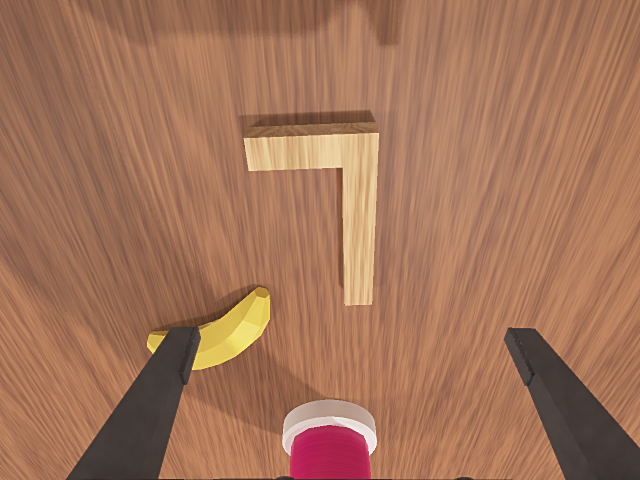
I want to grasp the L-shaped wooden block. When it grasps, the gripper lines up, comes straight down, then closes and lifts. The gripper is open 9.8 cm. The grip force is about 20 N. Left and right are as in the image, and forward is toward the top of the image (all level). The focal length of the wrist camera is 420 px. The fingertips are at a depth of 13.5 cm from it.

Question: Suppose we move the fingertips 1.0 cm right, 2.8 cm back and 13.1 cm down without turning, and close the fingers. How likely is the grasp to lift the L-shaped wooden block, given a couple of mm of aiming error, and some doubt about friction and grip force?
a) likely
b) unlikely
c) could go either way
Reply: a

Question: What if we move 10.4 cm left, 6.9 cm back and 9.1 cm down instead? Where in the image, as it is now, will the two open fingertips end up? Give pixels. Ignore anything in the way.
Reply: (79, 295) and (244, 296)

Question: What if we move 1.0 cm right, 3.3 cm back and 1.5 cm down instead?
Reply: (248, 359) and (494, 360)

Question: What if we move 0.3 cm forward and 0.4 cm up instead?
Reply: (194, 334) and (512, 335)

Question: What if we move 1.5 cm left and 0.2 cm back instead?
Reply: (153, 335) and (456, 336)

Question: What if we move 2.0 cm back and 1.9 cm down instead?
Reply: (220, 329) and (474, 330)

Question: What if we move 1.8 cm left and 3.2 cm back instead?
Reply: (164, 390) and (432, 391)

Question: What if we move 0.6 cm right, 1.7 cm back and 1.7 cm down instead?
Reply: (233, 327) and (492, 328)
